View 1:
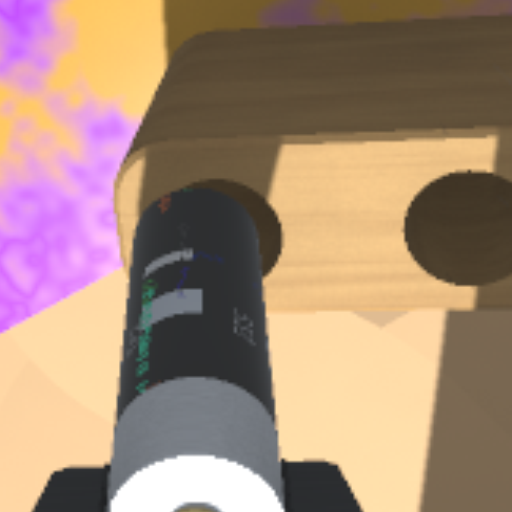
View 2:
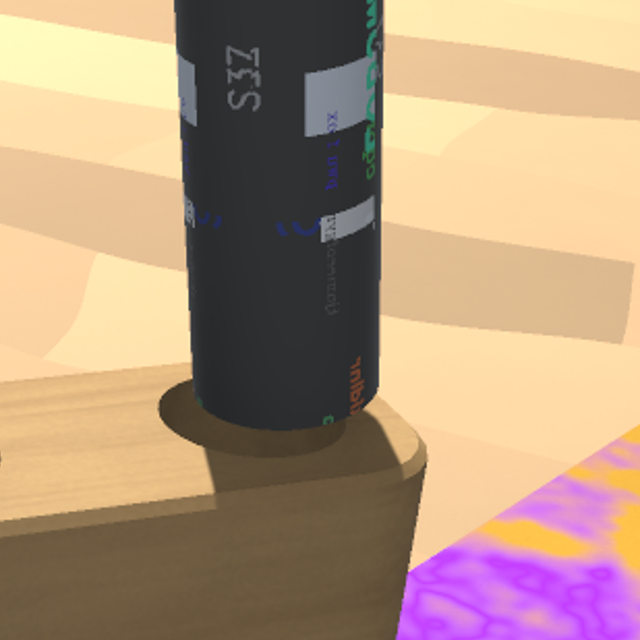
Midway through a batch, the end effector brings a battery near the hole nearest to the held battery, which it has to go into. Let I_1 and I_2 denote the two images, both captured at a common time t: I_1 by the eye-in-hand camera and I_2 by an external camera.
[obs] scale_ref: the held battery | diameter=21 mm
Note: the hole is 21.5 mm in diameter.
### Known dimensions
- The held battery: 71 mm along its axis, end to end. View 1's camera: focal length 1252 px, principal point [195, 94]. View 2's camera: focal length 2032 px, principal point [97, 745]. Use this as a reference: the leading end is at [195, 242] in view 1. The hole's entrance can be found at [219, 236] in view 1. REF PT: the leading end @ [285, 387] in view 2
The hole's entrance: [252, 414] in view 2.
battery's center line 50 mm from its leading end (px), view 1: [195, 424]
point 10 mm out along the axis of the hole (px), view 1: [211, 265]
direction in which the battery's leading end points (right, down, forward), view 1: [0.00, -0.37, 0.93]
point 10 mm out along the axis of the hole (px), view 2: [261, 332]
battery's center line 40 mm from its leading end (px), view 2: [279, 33]
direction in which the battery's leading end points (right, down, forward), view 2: [0.07, 0.79, 0.61]
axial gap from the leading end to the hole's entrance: 0.0032 m
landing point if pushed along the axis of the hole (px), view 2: [282, 412]
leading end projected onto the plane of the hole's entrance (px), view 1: [198, 234]
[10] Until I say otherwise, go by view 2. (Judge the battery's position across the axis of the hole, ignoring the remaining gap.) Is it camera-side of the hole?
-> No.
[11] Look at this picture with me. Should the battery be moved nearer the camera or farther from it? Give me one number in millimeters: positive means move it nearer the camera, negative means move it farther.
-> +1.2 mm
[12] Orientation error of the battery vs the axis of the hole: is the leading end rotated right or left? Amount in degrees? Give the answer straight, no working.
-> right, 7°
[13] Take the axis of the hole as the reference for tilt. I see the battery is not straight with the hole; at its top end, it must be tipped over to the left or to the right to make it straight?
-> It must be tipped to the right.
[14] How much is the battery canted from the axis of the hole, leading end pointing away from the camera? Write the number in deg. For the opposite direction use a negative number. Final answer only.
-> 3
